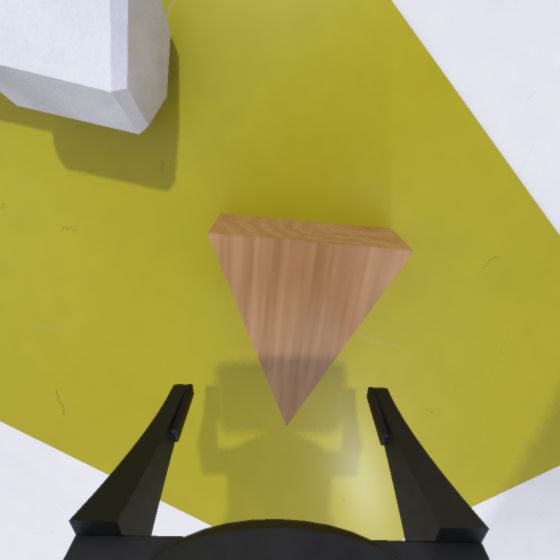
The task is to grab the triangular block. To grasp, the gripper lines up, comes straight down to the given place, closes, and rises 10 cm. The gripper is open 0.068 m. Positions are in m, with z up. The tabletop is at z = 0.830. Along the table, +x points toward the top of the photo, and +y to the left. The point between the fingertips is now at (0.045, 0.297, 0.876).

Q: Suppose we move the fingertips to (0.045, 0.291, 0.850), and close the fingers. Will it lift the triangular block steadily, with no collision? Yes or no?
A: Yes
